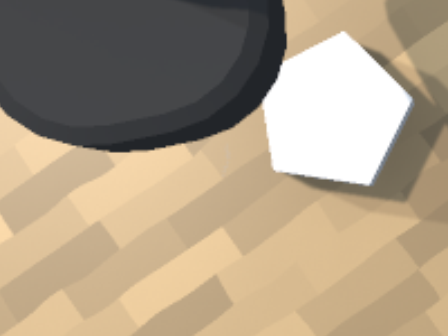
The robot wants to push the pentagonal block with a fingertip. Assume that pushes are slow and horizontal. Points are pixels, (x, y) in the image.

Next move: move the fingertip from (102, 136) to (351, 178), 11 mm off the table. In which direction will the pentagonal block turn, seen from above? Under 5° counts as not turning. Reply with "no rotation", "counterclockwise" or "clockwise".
counterclockwise
